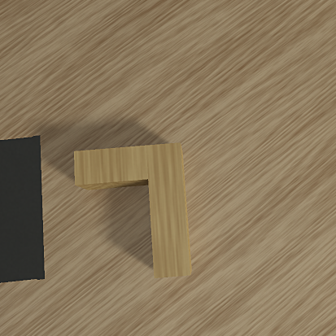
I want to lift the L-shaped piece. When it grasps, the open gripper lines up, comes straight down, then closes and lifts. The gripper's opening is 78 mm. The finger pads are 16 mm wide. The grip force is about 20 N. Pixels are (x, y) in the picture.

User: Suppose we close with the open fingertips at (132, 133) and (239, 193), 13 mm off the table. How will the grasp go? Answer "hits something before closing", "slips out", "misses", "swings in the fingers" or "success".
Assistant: slips out
